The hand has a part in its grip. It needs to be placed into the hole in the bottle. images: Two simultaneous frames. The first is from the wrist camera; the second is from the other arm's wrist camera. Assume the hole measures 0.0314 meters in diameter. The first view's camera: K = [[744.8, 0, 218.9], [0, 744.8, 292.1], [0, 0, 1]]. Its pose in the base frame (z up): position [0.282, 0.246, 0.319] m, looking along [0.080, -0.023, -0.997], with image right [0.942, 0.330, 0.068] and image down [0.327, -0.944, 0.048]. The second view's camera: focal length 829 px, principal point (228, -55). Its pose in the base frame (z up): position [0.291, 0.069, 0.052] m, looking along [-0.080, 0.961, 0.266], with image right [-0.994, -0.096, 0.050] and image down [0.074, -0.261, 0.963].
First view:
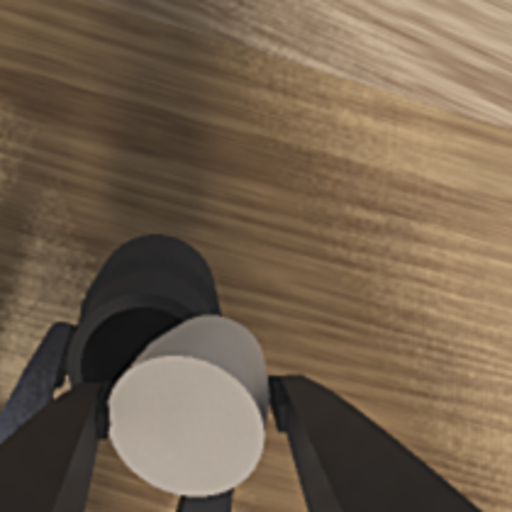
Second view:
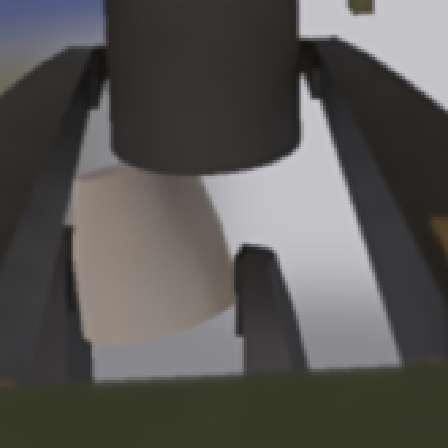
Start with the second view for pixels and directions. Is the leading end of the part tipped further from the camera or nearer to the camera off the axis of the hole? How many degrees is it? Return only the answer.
15 degrees further
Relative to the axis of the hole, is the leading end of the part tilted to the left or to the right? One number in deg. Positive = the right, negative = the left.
-10
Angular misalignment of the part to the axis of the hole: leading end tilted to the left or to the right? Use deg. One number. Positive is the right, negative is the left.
-10
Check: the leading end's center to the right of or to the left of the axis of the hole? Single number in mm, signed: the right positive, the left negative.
-15
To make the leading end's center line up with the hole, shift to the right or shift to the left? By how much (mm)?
15 mm right
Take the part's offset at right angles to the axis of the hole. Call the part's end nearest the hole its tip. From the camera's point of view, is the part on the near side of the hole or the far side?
The far side.
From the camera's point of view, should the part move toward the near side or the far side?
Toward the near side.
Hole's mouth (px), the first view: (143, 367)
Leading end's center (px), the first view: (214, 362)
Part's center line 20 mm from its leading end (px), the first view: (195, 404)
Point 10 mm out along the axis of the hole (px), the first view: (141, 380)
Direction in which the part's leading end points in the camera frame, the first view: [0.20, -0.37, 0.91]
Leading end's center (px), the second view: (132, 164)
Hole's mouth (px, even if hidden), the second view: (206, 138)
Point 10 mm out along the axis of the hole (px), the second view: (208, 187)
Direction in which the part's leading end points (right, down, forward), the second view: [-0.22, -0.97, 0.12]
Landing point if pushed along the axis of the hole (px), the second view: (131, 128)
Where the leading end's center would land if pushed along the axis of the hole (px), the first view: (213, 352)
